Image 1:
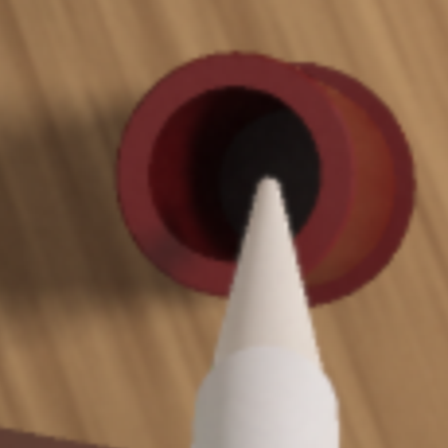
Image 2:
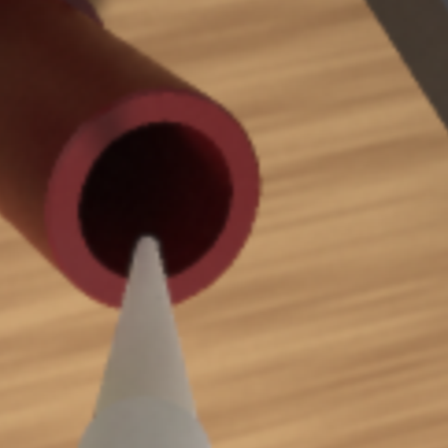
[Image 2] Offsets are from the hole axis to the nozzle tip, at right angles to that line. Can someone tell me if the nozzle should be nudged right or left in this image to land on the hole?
It should be nudged right.

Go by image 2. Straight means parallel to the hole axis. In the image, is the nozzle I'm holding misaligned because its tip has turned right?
Yes

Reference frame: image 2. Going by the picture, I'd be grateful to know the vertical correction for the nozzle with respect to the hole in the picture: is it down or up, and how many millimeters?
Up, 2.8 mm

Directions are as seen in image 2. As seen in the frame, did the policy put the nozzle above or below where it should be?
Below

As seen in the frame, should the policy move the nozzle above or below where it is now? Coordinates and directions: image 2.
Above
